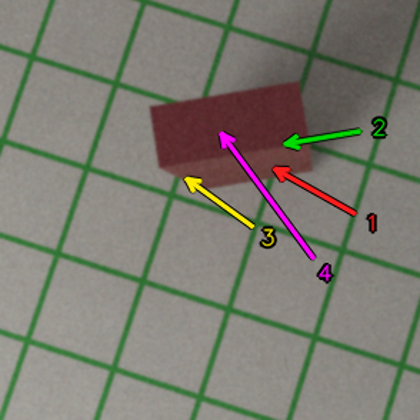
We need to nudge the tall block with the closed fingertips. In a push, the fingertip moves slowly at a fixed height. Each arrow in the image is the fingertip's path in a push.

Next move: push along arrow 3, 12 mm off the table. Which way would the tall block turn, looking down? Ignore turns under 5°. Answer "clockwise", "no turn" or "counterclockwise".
clockwise
